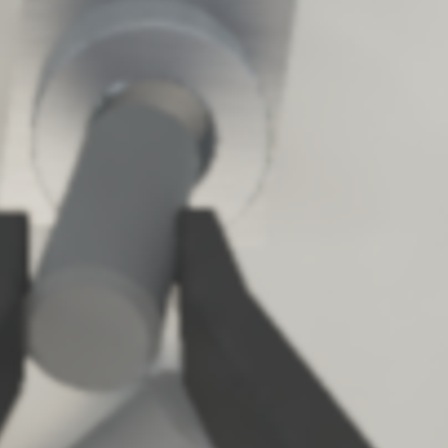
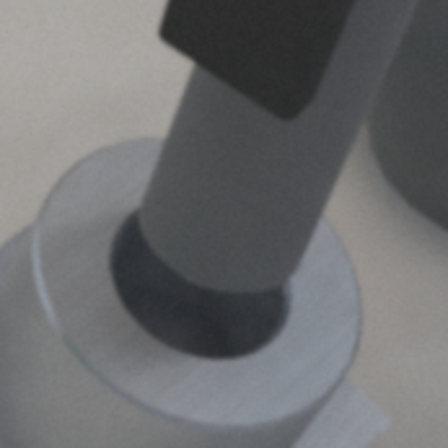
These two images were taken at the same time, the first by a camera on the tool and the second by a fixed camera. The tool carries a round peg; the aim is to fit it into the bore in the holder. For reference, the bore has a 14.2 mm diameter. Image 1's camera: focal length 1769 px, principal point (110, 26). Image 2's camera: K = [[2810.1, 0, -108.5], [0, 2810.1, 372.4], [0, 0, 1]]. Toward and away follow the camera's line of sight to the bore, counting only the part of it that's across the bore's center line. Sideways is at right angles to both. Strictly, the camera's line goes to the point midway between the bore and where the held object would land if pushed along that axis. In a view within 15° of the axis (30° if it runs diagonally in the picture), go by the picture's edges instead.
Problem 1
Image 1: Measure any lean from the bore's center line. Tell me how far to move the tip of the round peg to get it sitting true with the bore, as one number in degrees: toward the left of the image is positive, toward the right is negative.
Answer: 9°
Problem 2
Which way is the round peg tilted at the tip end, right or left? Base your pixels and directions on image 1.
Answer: Right
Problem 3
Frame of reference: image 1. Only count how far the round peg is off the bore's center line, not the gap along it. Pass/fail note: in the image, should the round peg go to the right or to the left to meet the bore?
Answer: To the right
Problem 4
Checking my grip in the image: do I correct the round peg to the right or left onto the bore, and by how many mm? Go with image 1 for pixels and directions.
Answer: Right, 1 mm
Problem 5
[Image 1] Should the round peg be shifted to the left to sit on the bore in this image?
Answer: No
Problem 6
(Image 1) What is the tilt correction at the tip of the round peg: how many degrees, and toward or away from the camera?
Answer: 8° away from the camera
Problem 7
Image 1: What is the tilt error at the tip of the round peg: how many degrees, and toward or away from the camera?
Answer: 8° toward the camera
